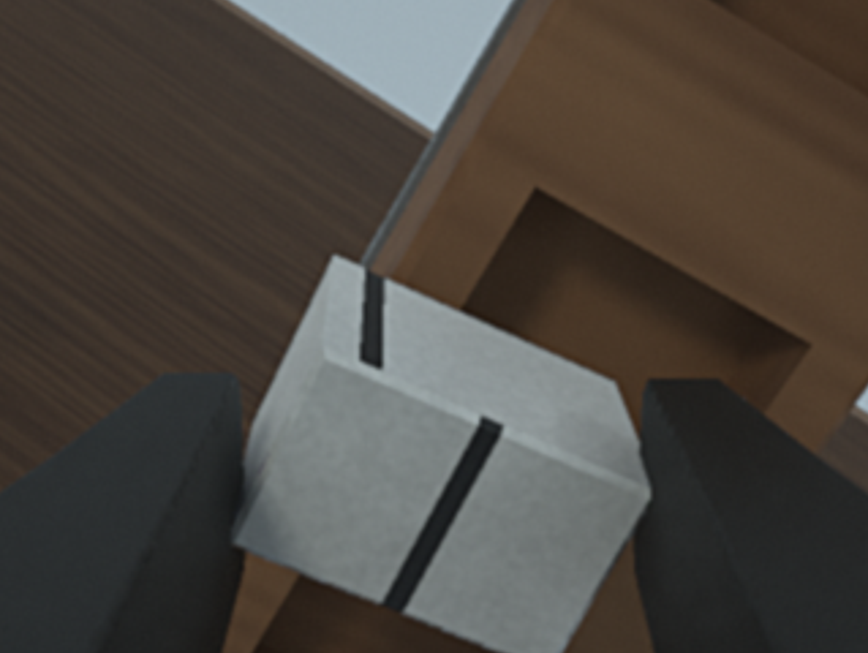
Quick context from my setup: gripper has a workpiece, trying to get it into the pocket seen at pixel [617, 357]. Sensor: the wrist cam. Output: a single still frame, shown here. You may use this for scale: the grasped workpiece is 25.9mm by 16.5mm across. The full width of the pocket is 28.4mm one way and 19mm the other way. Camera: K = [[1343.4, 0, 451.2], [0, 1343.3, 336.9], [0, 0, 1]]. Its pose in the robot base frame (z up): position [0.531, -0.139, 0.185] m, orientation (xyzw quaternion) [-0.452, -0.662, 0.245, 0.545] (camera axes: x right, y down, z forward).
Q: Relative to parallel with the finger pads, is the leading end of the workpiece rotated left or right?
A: Left
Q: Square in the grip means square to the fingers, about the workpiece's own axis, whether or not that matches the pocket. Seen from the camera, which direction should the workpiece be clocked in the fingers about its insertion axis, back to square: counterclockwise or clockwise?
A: counterclockwise
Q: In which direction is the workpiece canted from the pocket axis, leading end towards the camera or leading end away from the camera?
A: Towards
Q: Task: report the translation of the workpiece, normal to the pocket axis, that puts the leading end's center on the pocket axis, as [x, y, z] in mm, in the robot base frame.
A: [0.0, 13.0, 9.8]
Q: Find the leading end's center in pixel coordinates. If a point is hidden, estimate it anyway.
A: (433, 399)
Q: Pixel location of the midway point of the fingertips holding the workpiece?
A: (441, 467)
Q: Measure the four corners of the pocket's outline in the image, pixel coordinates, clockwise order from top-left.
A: (535, 186), (812, 344), (693, 514), (423, 369)
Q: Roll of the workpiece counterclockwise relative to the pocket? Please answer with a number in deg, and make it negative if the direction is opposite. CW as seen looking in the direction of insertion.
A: 3.7
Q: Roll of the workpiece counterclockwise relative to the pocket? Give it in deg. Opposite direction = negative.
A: 3.7
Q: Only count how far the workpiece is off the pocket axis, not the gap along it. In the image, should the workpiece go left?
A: No
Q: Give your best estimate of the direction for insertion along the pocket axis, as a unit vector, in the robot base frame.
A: [-1.00, 0.00, 0.00]
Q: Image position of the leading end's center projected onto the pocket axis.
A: (624, 377)
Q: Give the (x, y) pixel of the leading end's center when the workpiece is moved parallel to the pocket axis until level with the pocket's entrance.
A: (434, 378)
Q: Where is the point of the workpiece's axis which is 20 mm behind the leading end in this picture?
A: (441, 511)
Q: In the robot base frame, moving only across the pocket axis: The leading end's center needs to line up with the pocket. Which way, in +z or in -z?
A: +z
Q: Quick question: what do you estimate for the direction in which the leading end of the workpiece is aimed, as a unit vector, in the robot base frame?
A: [-1.00, -0.04, 0.00]
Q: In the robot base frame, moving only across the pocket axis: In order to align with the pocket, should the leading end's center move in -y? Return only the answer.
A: No
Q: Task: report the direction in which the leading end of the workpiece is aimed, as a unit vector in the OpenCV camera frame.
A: [-0.04, -0.35, 0.93]
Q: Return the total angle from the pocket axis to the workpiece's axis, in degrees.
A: 2.5 deg
